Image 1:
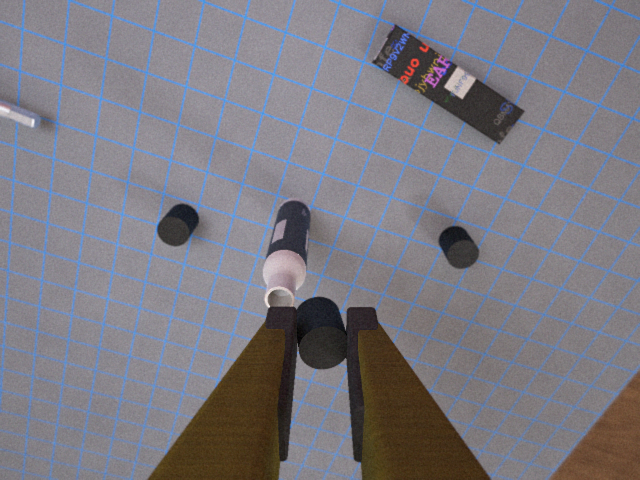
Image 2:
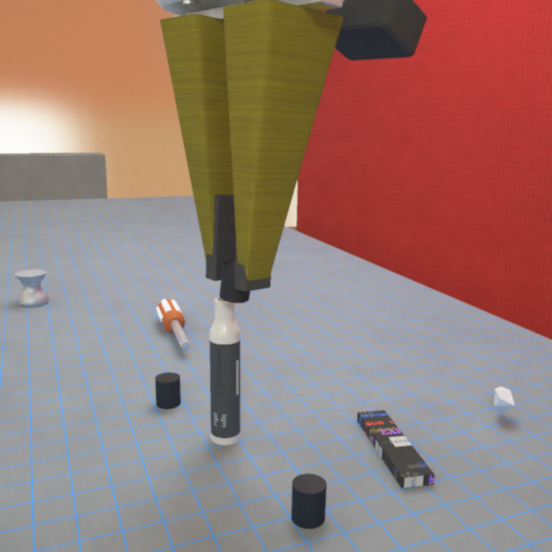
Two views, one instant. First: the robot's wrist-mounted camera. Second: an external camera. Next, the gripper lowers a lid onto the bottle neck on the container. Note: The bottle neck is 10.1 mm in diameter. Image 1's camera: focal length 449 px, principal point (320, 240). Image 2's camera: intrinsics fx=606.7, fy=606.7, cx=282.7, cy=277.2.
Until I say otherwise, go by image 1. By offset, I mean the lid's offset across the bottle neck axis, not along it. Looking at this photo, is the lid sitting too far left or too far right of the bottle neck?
It's sitting too far right.

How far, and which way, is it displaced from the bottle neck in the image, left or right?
12.9 mm right

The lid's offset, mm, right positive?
12.9 mm

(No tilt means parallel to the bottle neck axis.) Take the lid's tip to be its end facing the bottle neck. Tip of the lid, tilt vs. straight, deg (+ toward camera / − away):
-3°

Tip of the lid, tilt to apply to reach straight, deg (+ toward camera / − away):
3°

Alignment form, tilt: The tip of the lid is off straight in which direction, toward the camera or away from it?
The tip is off straight by 3° away from the camera.

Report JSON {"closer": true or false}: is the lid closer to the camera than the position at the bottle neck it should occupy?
{"closer": false}

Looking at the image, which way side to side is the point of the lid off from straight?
Left

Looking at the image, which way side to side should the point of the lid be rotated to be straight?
Right
